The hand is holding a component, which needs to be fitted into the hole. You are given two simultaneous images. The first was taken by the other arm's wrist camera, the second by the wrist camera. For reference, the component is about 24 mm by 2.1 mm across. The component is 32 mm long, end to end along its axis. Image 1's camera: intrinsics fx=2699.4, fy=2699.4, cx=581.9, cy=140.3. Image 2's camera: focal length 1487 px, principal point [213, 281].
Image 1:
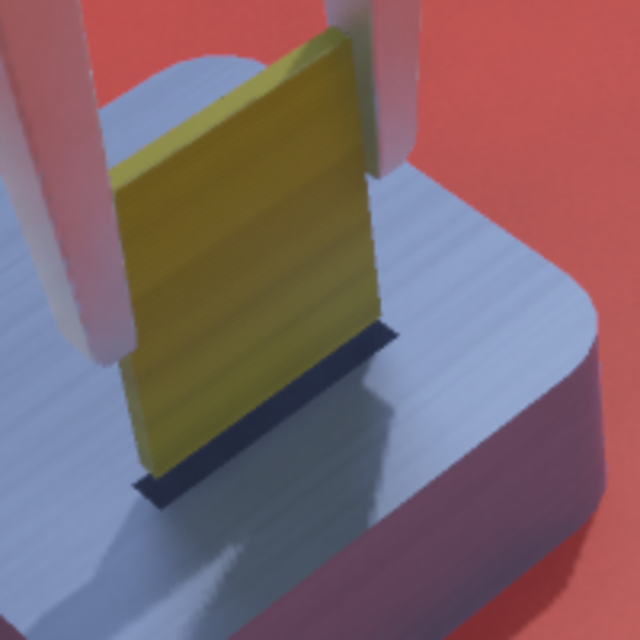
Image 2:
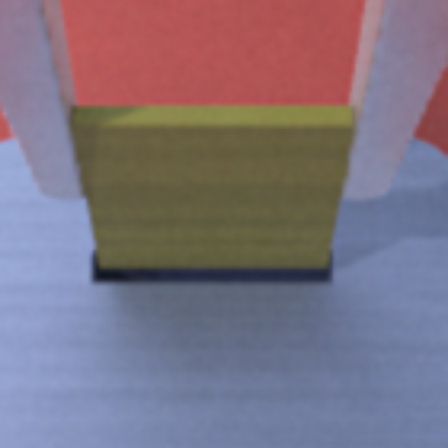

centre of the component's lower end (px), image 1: [264, 390]
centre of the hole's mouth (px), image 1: [268, 408]
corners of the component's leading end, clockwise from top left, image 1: [140, 466], [365, 304], [382, 317], [156, 480]
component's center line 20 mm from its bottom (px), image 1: [237, 221]
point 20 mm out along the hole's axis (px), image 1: [236, 238]
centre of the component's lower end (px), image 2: [213, 258]
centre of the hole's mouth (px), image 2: [212, 266]
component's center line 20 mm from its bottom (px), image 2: [213, 175]
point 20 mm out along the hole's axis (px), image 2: [212, 193]
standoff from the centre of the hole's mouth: 2.5 mm
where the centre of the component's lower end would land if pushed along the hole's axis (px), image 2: [213, 266]
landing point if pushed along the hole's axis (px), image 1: [268, 409]
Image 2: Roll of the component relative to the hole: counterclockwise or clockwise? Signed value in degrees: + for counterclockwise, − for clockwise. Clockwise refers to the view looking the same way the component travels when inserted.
0
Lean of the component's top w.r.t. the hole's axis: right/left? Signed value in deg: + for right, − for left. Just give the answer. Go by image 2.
0
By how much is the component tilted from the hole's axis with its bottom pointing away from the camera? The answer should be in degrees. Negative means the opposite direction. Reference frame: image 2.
-2
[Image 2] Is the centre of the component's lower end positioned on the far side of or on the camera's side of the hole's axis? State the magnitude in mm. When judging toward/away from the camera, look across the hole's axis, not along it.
0.0 mm
